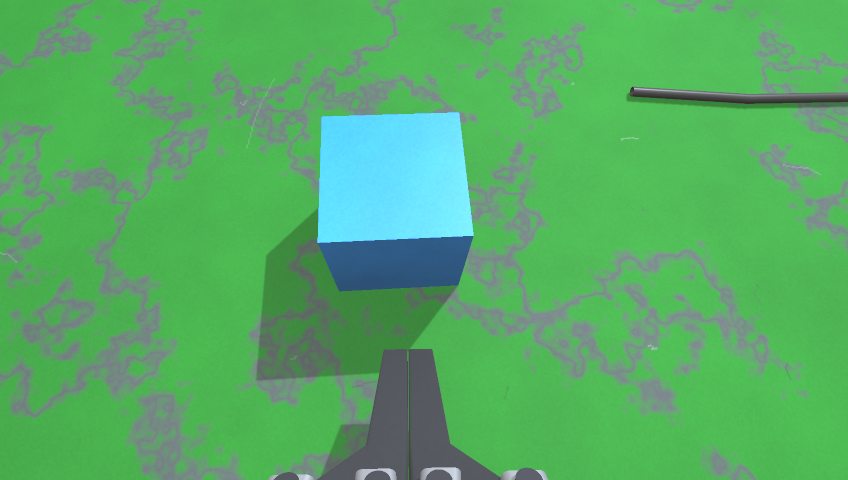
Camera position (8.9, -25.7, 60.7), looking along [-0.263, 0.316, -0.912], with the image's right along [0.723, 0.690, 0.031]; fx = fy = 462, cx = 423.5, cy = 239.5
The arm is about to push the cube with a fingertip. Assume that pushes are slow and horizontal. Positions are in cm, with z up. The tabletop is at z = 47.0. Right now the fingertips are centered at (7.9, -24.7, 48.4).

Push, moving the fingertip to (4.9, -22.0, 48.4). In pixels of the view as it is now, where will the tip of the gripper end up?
(398, 244)

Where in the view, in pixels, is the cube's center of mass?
(395, 207)

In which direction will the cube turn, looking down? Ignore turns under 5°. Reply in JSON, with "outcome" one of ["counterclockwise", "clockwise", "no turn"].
{"outcome": "no turn"}
